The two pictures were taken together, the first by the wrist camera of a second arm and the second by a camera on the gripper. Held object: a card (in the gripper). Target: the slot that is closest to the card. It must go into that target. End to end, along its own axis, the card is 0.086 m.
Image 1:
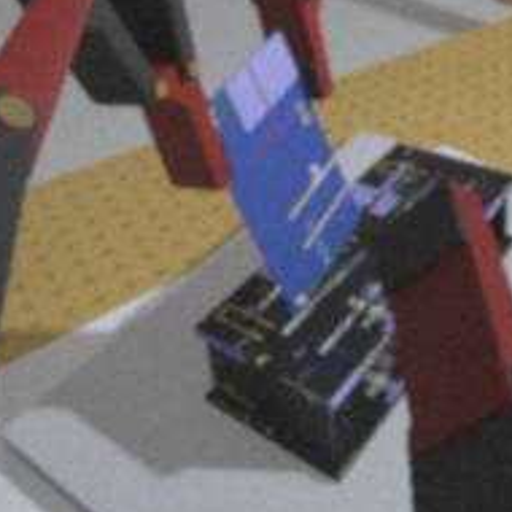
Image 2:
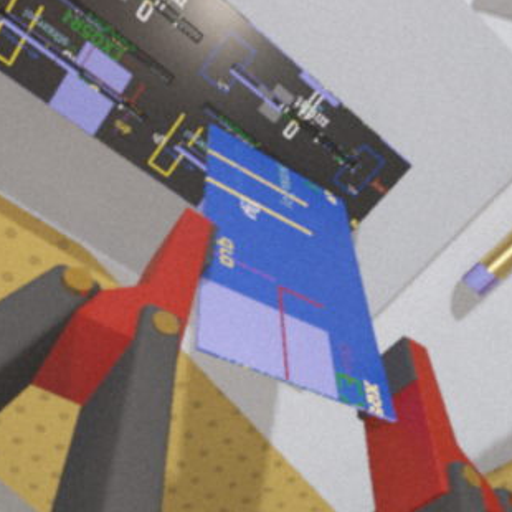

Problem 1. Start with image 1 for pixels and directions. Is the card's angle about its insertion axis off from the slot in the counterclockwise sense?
Yes.

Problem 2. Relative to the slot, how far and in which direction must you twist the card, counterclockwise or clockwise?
Twist it 5° clockwise.

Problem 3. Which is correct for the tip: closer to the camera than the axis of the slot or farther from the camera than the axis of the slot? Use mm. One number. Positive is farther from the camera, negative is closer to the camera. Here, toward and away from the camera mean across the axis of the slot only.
-3

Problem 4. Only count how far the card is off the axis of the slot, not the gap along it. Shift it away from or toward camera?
Away

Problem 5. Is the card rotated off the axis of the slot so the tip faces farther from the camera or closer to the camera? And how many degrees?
0°

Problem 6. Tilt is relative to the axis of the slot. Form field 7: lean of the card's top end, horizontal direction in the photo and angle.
Left, 17°

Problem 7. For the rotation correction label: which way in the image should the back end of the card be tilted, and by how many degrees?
Right, 17°
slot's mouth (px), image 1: (329, 290)
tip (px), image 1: (330, 264)
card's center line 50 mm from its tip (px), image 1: (278, 157)
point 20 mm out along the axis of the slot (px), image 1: (326, 248)
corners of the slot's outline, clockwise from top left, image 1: (364, 250), (369, 252), (289, 335), (284, 332)
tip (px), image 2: (280, 165)
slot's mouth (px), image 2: (268, 156)
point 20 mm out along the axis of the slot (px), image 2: (273, 173)
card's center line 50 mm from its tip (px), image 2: (292, 272)
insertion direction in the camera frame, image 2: [-0.08, -0.46, 0.88]
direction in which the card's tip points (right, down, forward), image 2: [-0.05, -0.70, 0.71]
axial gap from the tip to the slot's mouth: 14 mm
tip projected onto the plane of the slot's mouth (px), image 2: (276, 154)
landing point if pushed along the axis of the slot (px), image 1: (332, 294)

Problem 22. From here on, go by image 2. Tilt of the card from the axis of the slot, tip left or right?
right

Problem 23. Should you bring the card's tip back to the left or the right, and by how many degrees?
The left, 6°
